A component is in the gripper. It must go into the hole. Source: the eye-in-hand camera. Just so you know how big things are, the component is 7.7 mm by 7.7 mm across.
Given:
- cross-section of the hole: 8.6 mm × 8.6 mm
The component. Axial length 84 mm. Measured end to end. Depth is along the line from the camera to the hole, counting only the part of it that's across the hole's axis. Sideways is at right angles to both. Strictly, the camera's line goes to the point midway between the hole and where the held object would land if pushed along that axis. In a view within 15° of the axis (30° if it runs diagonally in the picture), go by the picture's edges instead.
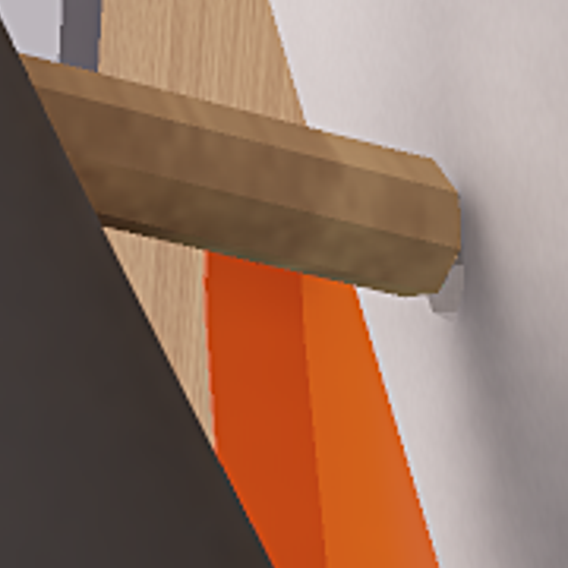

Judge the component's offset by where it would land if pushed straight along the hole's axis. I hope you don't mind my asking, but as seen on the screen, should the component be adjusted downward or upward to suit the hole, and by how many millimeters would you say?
Downward, 0.9 mm
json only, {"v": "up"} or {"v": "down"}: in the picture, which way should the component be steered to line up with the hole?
{"v": "down"}
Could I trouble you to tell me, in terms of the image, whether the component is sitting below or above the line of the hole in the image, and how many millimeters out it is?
Above, 0.9 mm
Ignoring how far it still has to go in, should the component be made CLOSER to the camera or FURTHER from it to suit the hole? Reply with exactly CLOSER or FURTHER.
FURTHER
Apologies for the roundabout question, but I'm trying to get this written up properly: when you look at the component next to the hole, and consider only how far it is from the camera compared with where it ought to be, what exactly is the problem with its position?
It's too close to the camera
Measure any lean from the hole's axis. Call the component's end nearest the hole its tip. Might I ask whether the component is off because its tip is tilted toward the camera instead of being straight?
No
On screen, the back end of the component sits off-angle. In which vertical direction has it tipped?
Up
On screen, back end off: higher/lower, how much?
Higher, 10.3°
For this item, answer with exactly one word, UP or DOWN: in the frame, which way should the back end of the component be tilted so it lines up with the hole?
DOWN
